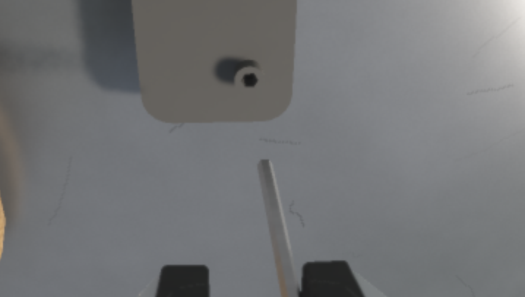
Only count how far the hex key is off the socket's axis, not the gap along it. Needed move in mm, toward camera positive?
9 mm

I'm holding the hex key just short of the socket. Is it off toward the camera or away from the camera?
It's off away from the camera.

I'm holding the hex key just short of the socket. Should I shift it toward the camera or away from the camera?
I should shift it toward the camera.

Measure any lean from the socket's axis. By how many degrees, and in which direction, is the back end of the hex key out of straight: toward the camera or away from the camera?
4°, away from the camera

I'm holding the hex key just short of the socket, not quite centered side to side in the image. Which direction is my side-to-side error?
Rightward.

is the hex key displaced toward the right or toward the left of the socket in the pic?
toward the right

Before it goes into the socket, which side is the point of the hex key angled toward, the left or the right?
It's angled toward the left.

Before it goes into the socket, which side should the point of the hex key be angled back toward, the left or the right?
It should be angled back toward the right.
